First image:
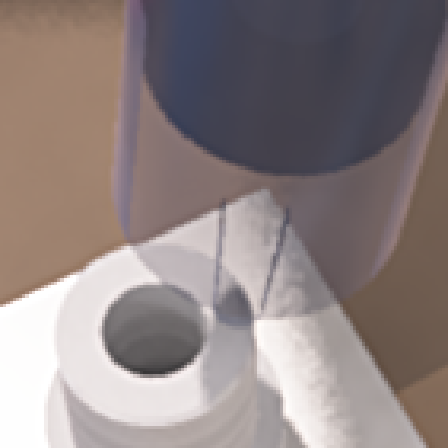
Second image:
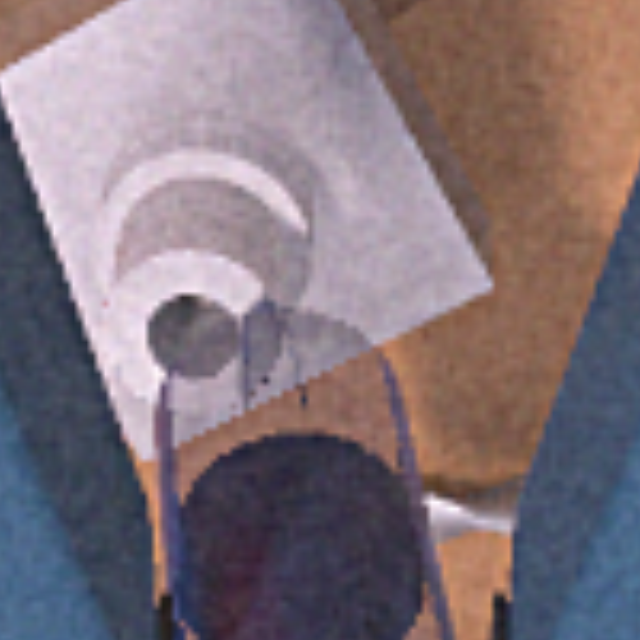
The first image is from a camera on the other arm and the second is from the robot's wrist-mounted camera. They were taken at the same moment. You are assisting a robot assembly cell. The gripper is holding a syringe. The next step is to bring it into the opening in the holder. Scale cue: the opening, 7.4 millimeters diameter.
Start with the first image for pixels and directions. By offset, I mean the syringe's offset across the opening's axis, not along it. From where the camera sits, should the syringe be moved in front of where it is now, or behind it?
in front
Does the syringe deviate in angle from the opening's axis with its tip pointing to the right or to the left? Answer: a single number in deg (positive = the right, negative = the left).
-6
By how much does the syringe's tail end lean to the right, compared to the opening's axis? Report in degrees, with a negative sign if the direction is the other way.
6
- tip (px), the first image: (237, 305)
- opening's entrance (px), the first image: (154, 329)
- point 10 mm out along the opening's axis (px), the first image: (146, 258)
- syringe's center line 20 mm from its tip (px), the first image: (266, 150)
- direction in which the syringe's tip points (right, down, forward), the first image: [-0.11, 0.45, 0.88]
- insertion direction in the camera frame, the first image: [0.00, 0.45, 0.89]
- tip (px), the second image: (264, 321)
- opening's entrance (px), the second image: (192, 337)
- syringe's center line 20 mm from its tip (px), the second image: (284, 456)
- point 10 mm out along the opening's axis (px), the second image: (185, 403)
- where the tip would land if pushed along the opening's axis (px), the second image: (265, 318)
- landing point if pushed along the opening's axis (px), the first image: (238, 309)
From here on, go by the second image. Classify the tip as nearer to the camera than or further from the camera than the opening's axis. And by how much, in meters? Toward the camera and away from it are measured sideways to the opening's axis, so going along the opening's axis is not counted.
0.002 m nearer
